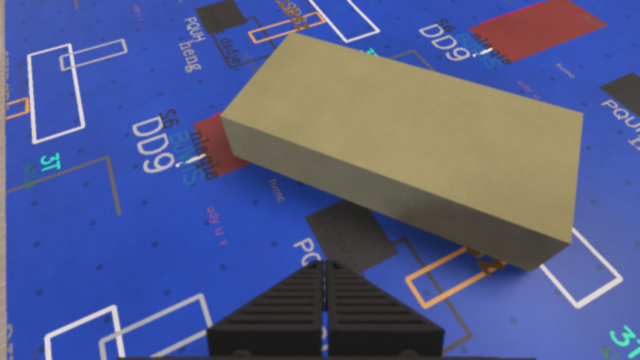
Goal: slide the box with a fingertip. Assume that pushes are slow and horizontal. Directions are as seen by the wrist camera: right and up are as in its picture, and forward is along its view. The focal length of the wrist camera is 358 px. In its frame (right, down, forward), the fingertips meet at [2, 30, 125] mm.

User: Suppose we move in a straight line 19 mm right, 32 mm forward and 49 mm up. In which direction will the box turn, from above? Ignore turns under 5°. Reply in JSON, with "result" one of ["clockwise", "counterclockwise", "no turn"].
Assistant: {"result": "clockwise"}

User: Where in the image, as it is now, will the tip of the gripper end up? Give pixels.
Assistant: [367, 138]

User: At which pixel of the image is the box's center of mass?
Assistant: [395, 136]
